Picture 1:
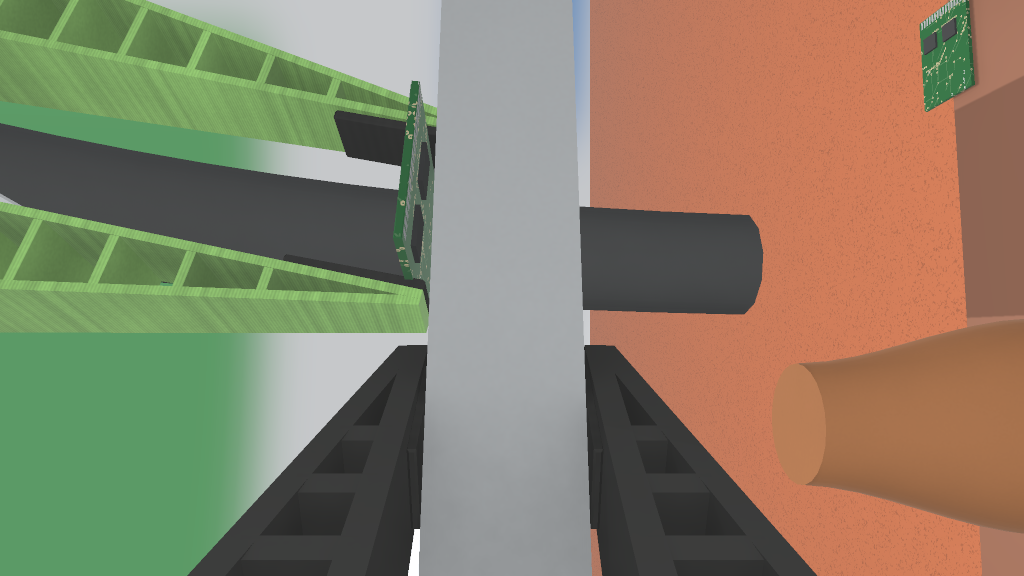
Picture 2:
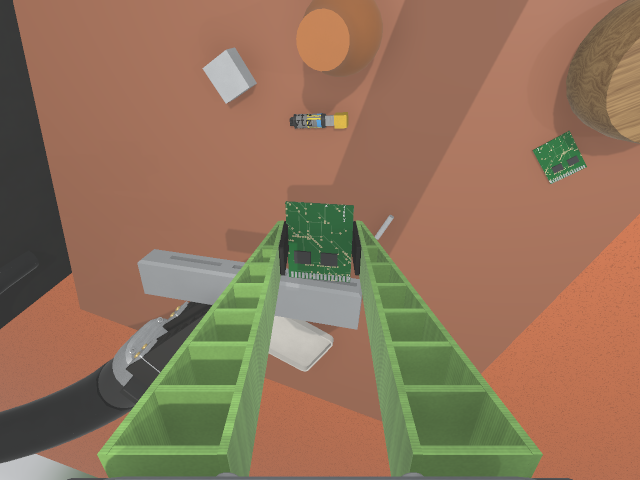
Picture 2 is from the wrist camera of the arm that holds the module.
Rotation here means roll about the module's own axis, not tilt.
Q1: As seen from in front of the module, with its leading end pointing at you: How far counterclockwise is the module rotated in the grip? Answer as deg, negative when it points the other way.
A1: +9
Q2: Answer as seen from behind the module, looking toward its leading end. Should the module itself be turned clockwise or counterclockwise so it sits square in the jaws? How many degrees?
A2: Counterclockwise, 9 degrees
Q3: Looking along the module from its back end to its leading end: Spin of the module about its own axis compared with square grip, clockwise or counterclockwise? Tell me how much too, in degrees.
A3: Clockwise, 9 degrees
